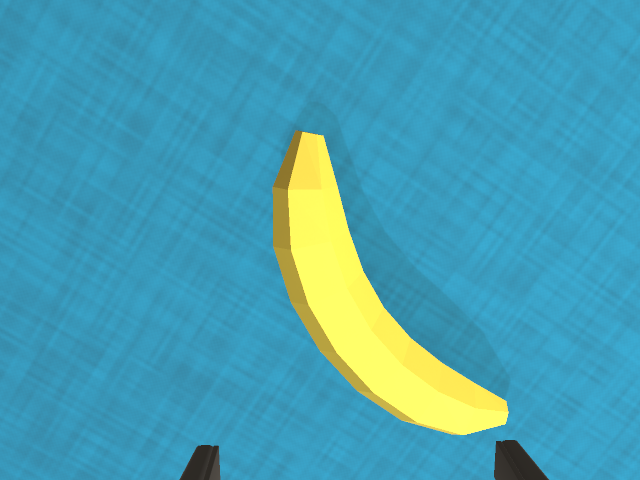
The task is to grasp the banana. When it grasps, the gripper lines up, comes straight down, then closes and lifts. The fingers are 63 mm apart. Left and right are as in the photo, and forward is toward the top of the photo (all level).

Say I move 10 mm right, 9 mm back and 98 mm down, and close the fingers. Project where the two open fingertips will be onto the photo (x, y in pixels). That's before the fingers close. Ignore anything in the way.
(283, 341) and (441, 339)

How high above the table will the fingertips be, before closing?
22 mm

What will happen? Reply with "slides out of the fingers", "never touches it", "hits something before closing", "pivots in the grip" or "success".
slides out of the fingers
